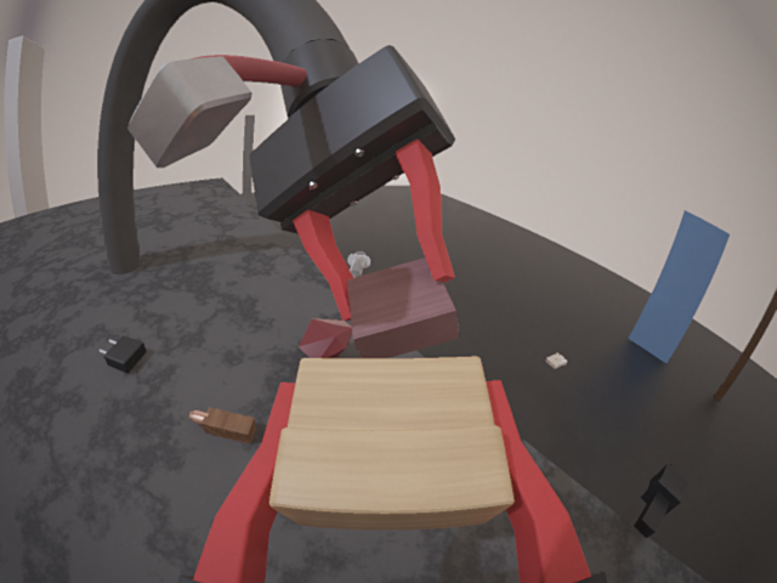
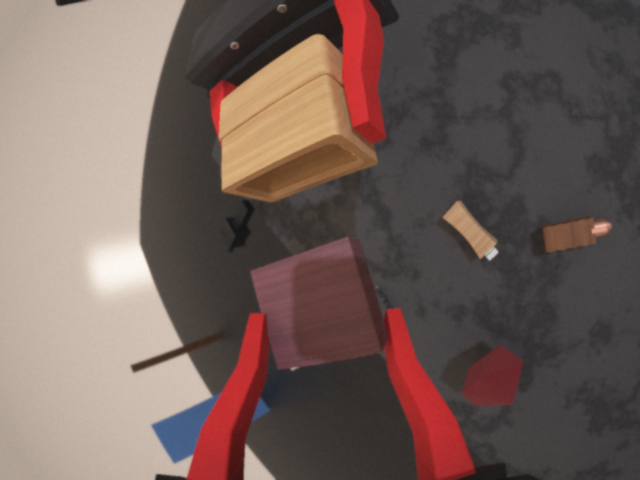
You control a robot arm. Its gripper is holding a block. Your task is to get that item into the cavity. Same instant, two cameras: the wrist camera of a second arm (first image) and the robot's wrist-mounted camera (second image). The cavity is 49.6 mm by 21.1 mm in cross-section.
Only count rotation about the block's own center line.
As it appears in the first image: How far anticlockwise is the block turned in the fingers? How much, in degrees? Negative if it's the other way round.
-22
